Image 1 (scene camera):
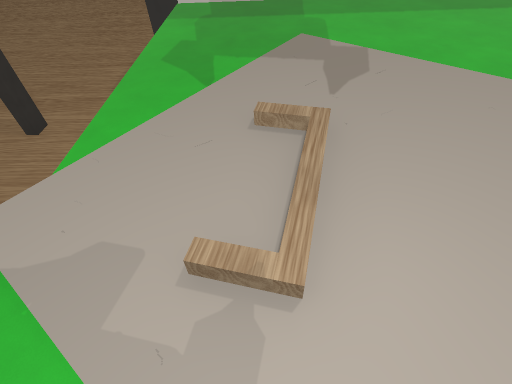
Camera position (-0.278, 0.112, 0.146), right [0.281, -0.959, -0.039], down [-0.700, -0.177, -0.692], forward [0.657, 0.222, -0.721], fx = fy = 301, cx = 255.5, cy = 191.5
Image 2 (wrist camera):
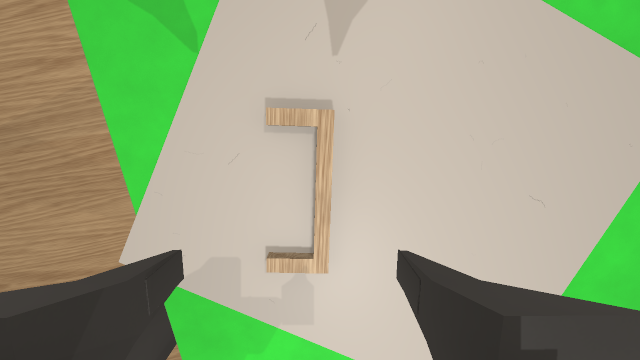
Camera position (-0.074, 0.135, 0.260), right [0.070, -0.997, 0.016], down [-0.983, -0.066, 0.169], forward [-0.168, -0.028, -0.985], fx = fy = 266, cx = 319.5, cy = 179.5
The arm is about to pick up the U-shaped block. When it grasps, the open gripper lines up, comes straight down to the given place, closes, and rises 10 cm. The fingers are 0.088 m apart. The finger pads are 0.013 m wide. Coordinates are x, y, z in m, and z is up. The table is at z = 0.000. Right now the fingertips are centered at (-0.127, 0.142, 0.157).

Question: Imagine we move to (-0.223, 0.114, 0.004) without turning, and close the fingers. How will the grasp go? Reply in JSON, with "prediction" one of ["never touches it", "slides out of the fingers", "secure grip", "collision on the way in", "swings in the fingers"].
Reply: {"prediction": "never touches it"}

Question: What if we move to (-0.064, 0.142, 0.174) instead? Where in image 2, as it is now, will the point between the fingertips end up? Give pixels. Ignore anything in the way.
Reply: (296, 99)

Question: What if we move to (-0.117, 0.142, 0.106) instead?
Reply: (299, 206)
